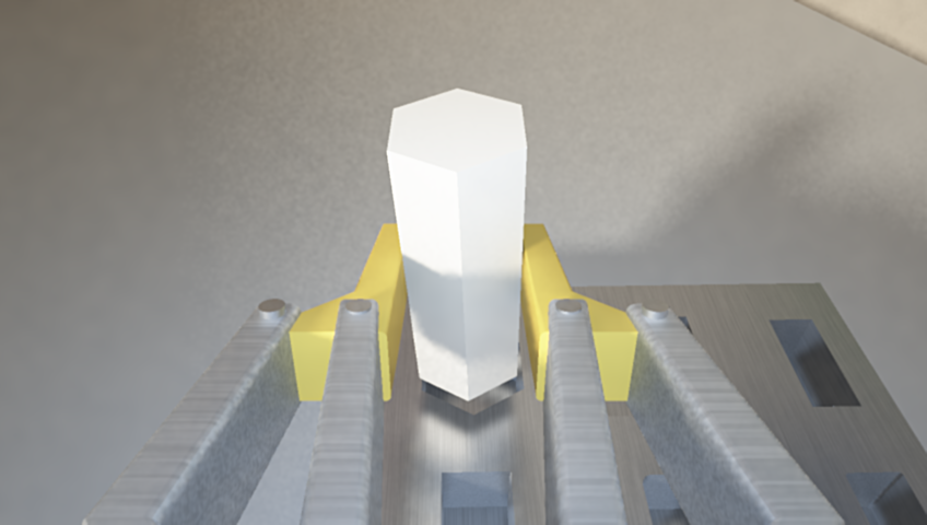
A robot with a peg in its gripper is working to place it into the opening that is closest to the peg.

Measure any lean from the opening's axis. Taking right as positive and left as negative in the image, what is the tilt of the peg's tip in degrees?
2°
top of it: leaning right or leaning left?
left
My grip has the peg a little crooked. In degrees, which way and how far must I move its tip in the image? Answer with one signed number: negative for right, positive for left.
2°
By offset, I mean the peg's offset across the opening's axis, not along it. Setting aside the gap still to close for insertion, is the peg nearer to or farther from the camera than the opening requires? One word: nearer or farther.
nearer
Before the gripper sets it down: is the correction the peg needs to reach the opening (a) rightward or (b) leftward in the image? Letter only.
a
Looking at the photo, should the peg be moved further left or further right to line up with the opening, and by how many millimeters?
Further right, 1.2 mm
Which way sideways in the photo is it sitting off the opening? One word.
left
